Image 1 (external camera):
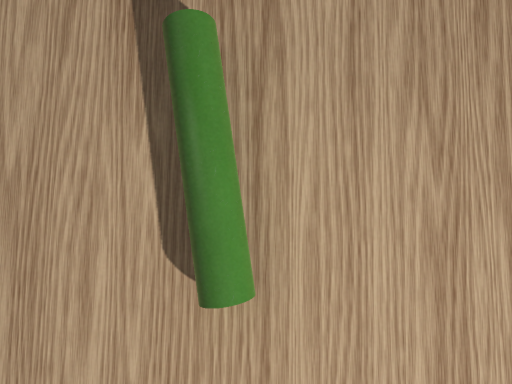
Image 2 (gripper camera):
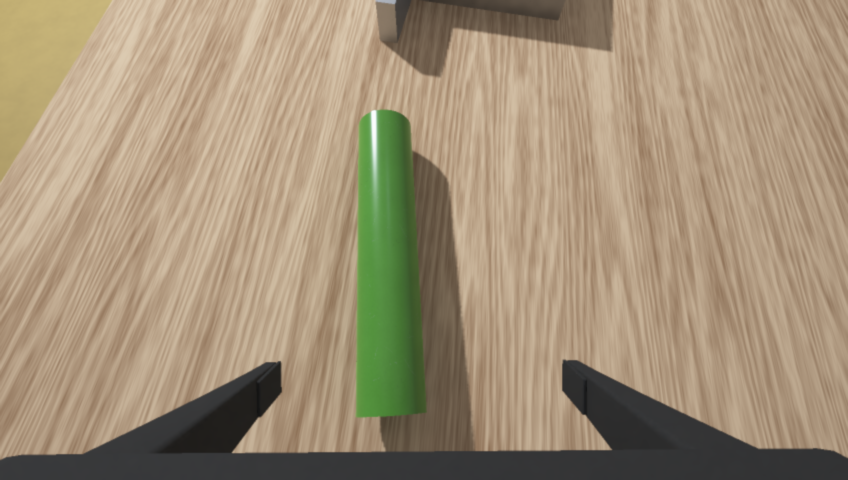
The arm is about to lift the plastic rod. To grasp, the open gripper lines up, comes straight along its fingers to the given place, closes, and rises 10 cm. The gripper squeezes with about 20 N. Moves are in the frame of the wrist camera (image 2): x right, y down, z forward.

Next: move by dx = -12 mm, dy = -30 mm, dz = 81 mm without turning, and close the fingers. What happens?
It's held firmly, and lifts cleanly.

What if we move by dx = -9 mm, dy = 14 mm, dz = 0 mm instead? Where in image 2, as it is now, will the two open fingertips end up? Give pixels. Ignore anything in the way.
[256, 415] and [537, 413]

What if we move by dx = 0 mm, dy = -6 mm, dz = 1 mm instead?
[283, 359] and [560, 357]
